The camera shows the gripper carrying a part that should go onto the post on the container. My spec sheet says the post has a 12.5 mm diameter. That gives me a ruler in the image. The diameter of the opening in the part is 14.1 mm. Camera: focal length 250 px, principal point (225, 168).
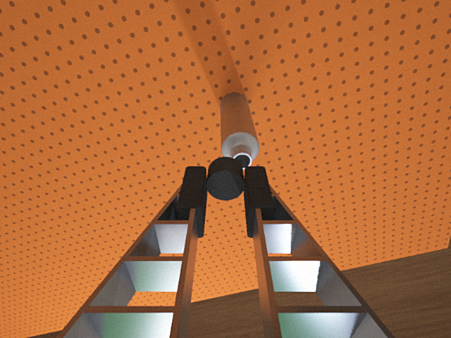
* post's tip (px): (242, 161)
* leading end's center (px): (225, 171)
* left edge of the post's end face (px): (231, 162)
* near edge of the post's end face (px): (241, 152)
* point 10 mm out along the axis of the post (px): (243, 170)
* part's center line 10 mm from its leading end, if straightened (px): (225, 183)
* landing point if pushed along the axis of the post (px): (224, 150)
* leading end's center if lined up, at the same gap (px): (245, 182)
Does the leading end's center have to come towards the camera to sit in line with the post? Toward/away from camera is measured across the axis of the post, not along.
no
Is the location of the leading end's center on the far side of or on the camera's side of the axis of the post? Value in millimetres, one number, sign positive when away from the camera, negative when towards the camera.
-9.0
